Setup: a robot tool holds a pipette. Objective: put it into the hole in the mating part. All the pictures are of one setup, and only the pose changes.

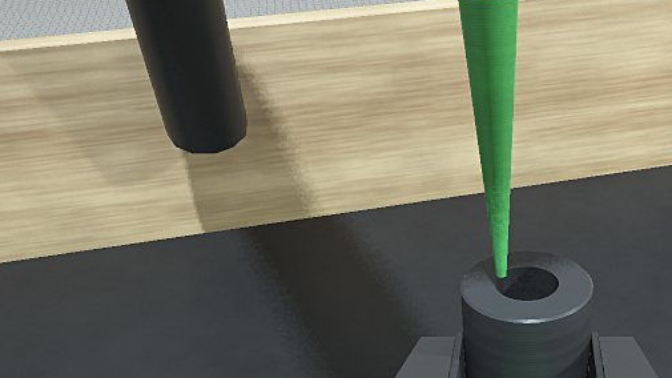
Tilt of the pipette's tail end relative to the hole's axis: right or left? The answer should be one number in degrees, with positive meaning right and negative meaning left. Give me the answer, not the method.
-1.3
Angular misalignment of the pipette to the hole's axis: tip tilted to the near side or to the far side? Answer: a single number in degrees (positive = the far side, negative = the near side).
-2.9
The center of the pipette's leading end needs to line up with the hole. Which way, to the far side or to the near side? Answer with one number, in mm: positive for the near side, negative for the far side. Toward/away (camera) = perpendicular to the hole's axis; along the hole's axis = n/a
-2.1
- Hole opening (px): (526, 283)
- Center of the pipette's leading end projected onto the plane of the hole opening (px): (501, 289)

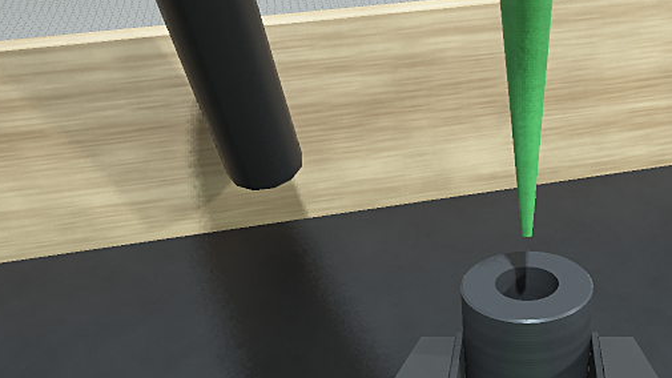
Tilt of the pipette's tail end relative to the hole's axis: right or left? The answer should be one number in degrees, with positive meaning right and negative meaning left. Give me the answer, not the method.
0.0
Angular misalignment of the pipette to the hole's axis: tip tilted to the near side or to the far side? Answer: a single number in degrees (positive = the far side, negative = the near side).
0.0
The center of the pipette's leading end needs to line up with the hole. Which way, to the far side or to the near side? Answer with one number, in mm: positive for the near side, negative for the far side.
0.0
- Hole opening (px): (526, 283)
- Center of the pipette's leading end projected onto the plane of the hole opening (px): (526, 283)

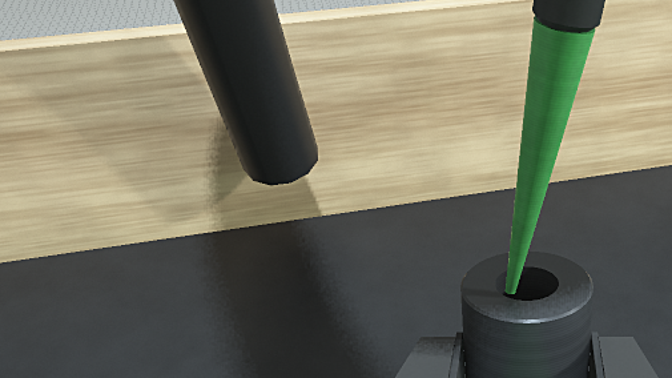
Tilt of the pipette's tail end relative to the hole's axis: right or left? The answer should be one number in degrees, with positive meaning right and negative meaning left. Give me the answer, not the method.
10.3
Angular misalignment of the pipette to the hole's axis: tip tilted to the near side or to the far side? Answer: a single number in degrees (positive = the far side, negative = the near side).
1.4
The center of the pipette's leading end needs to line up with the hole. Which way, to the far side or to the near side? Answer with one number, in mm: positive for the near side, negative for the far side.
-3.9
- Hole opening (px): (526, 283)
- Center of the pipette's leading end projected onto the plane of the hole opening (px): (510, 295)

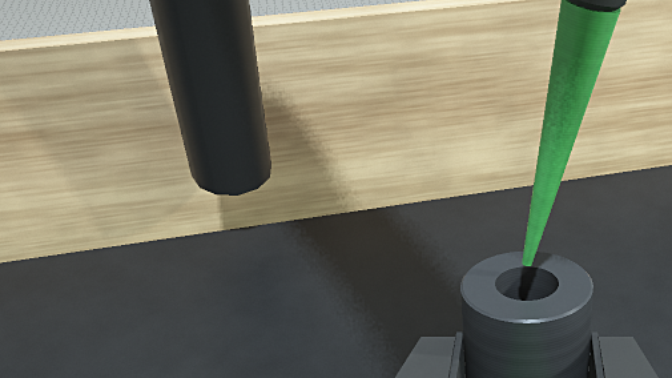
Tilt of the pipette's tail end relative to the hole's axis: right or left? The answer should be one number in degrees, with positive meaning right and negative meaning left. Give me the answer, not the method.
11.8
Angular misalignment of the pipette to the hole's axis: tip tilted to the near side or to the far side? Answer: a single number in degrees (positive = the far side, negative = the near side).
2.3
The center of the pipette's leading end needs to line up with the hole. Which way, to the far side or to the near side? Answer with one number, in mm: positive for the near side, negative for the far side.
2.2
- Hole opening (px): (526, 283)
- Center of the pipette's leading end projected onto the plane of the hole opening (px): (526, 276)

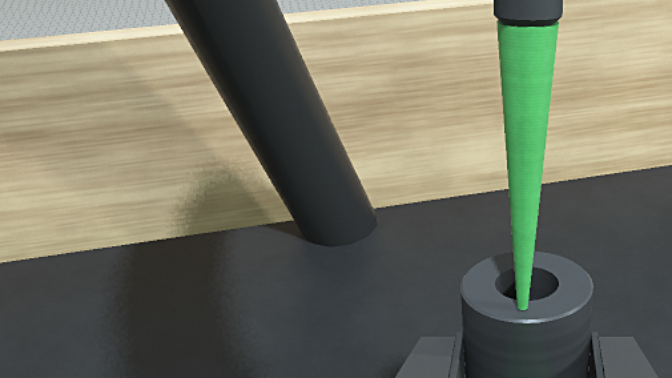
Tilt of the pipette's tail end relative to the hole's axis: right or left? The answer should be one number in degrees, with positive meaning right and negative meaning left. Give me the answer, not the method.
1.2
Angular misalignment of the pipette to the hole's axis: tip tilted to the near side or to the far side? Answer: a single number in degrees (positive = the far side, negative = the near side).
-5.1
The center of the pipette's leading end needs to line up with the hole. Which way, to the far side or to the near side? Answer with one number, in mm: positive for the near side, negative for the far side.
-7.8
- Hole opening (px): (526, 283)
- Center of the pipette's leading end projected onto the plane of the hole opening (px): (522, 308)

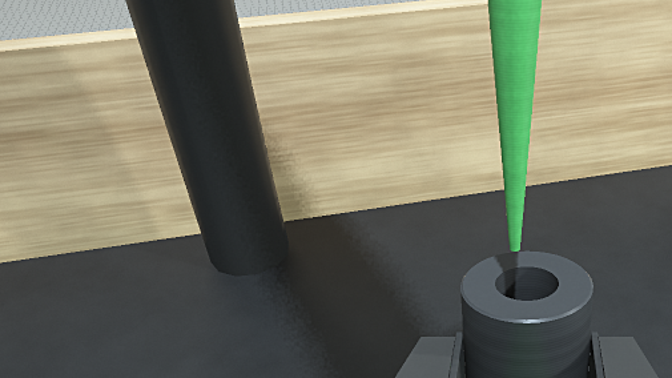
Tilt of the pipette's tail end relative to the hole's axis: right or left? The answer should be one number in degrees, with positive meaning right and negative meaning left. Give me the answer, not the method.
0.5
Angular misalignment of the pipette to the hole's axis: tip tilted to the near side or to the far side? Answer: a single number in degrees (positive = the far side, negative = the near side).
-3.9
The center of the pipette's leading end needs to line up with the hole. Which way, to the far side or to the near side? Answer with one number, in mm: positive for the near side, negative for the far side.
-1.0
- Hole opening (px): (526, 283)
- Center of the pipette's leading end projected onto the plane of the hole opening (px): (515, 286)

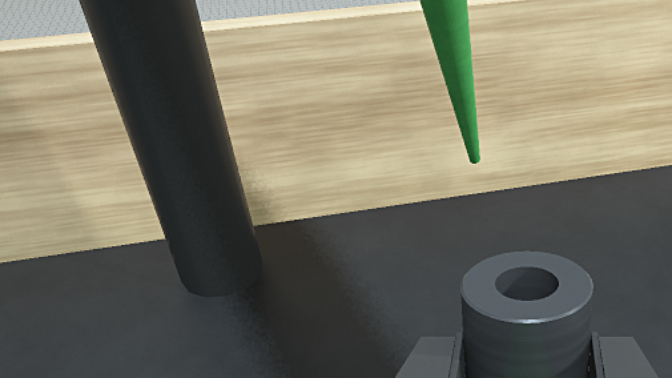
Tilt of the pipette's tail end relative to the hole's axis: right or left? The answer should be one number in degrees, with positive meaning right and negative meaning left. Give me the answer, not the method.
-5.8
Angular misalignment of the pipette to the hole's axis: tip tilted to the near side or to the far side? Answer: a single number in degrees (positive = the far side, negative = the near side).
20.1
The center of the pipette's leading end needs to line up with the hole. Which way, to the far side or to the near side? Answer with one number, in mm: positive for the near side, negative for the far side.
3.0
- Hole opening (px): (526, 283)
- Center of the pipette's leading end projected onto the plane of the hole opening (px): (479, 274)

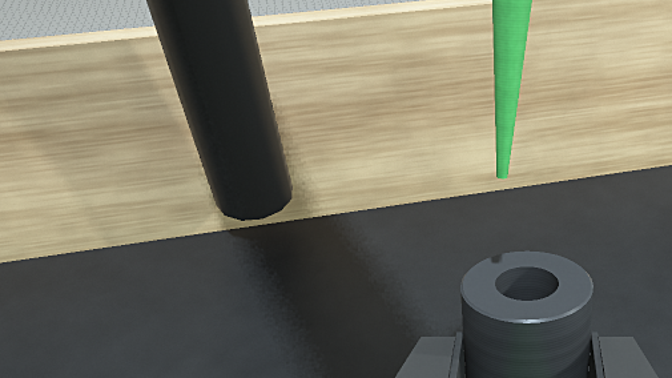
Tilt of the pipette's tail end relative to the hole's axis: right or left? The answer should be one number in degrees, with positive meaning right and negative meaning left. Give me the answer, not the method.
4.2
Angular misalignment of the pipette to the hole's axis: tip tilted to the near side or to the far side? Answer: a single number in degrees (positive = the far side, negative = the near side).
-7.4
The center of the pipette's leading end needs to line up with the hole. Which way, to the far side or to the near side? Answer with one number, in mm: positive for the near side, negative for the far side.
-0.5
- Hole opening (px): (526, 283)
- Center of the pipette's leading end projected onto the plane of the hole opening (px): (504, 284)
